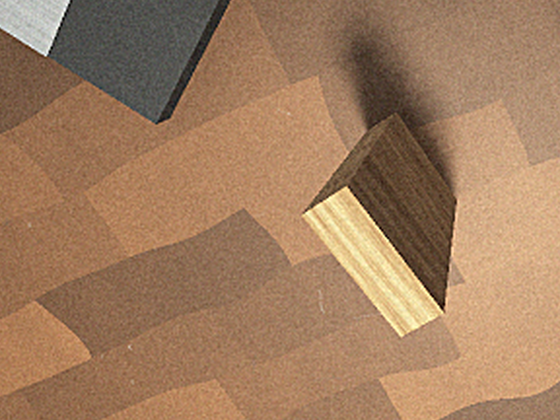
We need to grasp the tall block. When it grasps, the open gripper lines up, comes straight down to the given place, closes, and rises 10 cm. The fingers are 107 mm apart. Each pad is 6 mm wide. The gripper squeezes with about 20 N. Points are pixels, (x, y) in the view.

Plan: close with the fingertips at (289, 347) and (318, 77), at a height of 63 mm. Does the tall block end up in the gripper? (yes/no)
no
